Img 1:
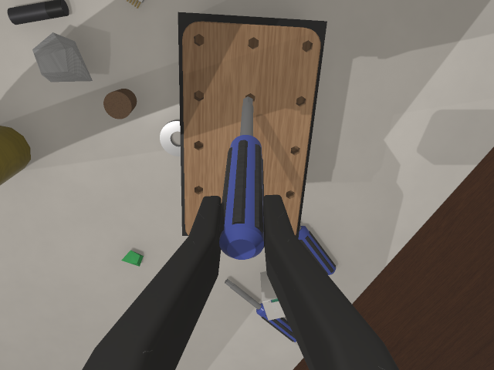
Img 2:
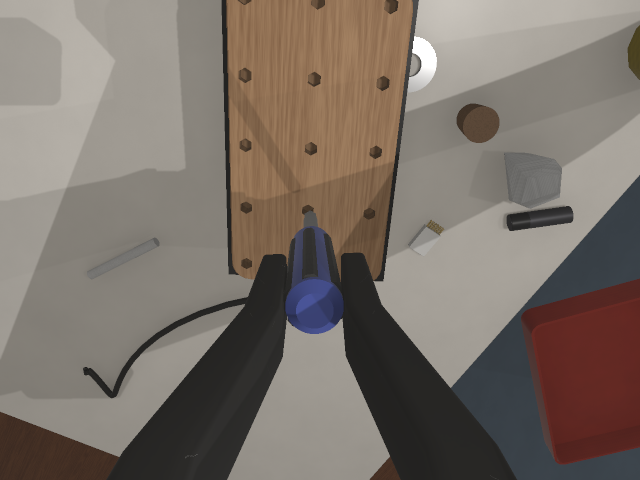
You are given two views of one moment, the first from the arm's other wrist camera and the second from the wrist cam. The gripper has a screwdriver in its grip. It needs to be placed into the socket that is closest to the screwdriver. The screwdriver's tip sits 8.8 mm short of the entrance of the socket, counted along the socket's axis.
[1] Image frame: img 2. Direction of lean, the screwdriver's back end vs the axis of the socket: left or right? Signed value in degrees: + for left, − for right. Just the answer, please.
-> -1
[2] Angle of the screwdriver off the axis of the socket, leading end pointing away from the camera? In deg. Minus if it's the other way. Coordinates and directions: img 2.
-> 11
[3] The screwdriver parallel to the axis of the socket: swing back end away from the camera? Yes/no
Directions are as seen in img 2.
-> Yes
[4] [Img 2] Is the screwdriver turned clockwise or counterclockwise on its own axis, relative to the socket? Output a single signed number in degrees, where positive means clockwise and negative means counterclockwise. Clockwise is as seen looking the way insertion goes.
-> -4
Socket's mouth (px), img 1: (250, 98)
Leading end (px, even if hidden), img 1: (248, 101)
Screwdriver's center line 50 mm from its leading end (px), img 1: (246, 137)
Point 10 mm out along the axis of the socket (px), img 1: (250, 101)
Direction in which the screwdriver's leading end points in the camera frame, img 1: [0.02, -0.58, 0.82]
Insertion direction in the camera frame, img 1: [0.00, -0.41, 0.91]
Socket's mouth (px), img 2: (307, 210)
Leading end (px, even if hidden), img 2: (310, 216)
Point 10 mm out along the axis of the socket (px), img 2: (307, 217)
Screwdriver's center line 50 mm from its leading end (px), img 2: (311, 238)
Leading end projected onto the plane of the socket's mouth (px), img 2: (310, 210)
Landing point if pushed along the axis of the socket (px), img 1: (247, 98)
